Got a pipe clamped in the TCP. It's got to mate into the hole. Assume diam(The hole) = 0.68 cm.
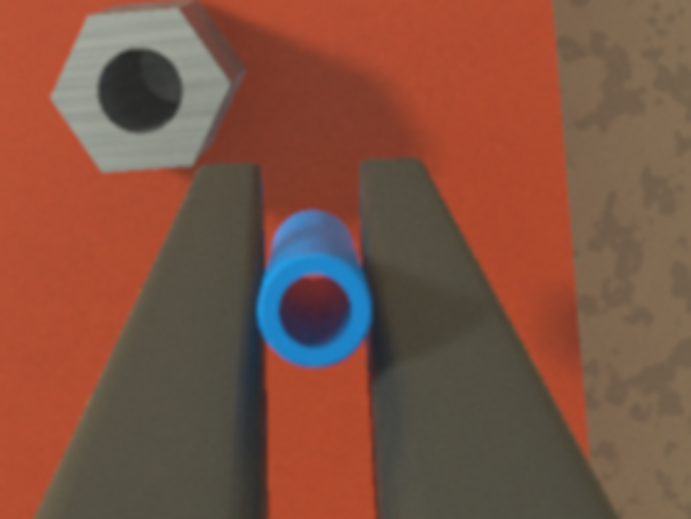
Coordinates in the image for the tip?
(313, 251)
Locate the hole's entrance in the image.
(139, 90)
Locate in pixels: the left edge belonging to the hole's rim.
(97, 90)
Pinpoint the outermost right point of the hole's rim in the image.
(183, 91)
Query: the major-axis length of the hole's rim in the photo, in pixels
87 px
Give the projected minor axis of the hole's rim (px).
85 px
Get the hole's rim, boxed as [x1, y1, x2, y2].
[97, 47, 182, 133]
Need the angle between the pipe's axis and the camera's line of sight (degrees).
4°
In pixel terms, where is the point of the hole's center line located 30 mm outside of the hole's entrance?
(72, 137)
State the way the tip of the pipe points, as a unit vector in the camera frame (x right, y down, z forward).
[0.01, 0.05, 1.00]
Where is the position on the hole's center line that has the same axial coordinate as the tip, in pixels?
(132, 96)
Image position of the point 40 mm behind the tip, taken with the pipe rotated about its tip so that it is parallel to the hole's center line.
(267, 372)
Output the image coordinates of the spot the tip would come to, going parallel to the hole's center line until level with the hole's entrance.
(316, 242)
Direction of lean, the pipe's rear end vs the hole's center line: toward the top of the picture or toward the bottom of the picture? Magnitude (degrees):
Up, 6°
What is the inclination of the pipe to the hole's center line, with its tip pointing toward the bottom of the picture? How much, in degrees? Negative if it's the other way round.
6
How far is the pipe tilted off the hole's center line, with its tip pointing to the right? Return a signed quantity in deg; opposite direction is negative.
-4
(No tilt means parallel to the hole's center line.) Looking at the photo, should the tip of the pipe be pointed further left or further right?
It should be pointed further right.
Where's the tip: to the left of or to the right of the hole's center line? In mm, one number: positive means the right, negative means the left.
13.7
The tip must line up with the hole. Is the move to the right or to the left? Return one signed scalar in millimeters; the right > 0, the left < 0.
-13.7
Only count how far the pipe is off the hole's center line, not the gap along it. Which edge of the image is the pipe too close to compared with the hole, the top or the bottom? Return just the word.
bottom
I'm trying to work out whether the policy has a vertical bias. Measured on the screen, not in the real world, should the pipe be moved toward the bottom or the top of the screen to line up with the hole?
Top
